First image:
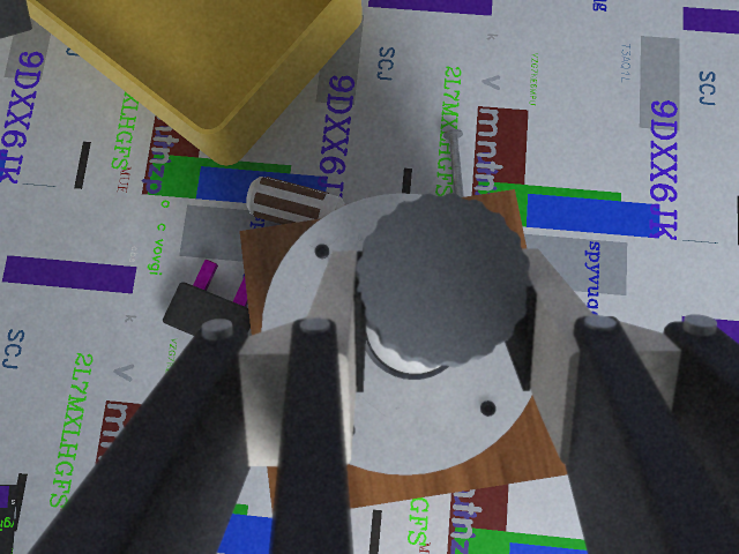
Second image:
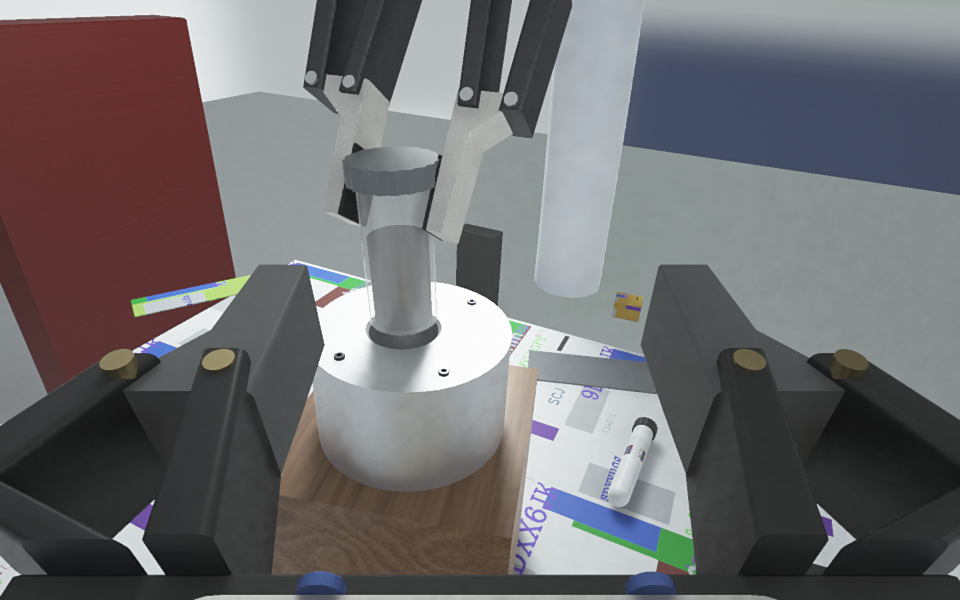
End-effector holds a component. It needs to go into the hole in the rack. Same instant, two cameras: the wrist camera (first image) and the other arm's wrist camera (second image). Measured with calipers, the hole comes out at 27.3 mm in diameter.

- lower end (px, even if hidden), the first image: (413, 325)
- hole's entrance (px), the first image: (413, 325)
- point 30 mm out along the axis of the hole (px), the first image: (418, 307)
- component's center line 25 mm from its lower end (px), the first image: (423, 310)
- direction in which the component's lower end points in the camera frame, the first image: [-0.03, 0.21, 0.98]
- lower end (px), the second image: (404, 319)
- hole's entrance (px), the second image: (403, 327)
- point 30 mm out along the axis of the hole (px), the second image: (402, 258)
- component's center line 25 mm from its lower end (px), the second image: (399, 260)
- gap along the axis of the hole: 3.4 mm
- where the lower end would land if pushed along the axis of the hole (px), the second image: (404, 326)
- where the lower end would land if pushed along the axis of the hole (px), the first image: (413, 327)
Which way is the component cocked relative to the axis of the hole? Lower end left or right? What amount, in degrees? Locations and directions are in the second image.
3° right
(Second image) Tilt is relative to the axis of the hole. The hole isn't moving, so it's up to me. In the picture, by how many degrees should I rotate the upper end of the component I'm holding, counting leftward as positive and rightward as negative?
-3°
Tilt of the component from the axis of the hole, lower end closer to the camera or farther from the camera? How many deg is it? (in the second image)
1° closer
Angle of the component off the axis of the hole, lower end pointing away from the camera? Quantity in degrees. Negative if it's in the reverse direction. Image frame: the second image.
-1
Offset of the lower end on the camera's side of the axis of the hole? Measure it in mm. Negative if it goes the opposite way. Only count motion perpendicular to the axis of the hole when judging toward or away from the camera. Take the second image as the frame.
-0.5
